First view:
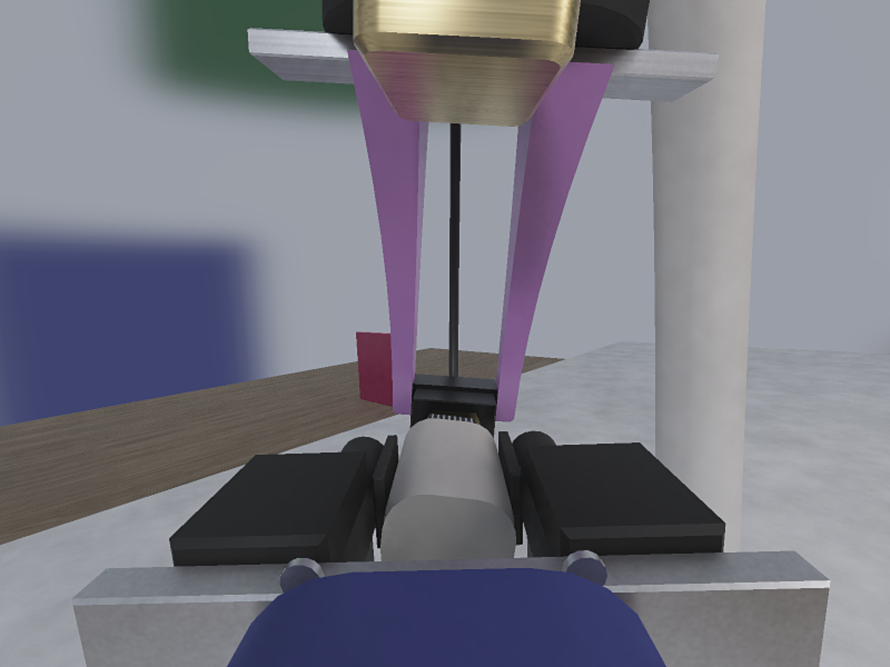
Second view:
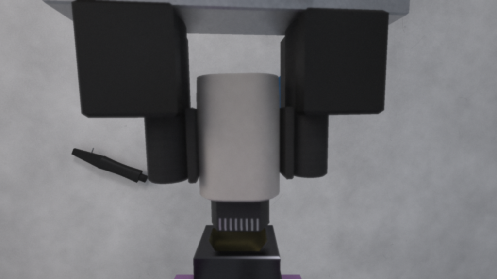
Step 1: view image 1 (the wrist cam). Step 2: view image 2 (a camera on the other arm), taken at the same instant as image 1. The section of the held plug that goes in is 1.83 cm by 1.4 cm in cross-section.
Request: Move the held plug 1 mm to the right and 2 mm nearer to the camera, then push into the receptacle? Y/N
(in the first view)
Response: No. That move goes the wrong way. Twist the held plug 3° anticlockwise, as seen from its tail end. Move the held plug 1 mm to the right and 2 mm further from the camera. Then slide it straight in.
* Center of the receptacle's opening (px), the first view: [452, 434]
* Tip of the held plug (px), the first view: [449, 438]
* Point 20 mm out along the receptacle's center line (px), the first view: [451, 465]
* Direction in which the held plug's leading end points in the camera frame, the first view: [0.02, -0.17, 0.99]
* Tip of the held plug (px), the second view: [240, 221]
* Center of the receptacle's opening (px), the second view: [238, 238]
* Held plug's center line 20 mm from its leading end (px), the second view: [239, 160]
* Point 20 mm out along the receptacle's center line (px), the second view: [237, 179]
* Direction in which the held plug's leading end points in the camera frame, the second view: [0.01, 0.99, 0.11]
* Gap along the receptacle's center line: 7 mm
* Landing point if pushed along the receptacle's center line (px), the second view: [240, 241]
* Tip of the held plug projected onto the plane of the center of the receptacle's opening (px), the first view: [449, 429]

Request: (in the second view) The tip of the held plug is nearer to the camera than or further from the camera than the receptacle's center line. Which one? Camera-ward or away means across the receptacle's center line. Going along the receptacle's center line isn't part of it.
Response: Nearer
